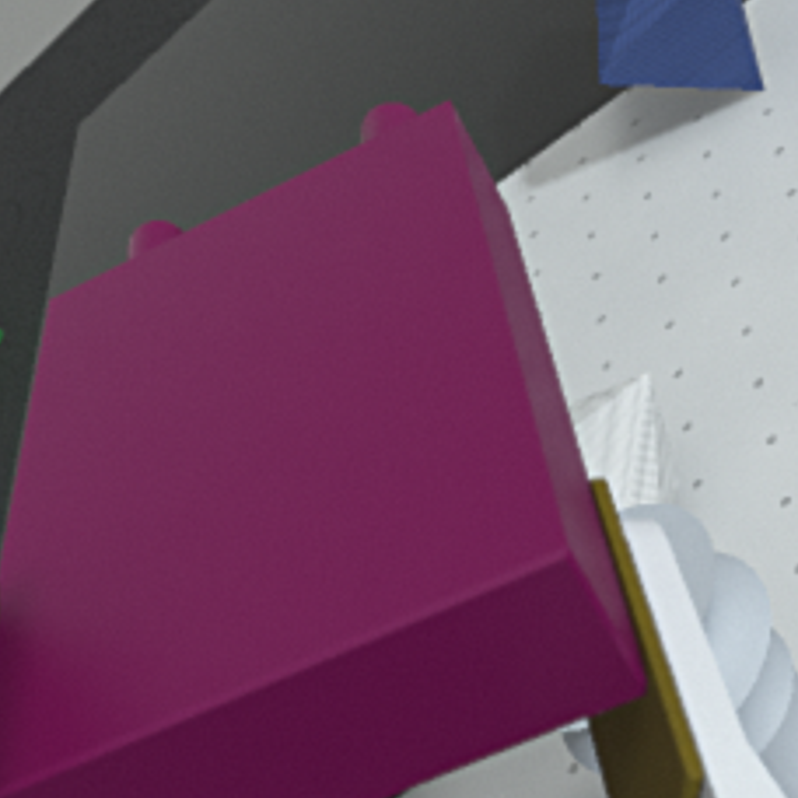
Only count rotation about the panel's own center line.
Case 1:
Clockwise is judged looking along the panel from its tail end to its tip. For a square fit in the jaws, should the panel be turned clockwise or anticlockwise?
Clockwise
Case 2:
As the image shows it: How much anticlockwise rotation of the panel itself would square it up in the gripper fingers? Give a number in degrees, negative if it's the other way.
-29
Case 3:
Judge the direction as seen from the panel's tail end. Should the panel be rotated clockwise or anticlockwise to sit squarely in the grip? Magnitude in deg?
29° clockwise
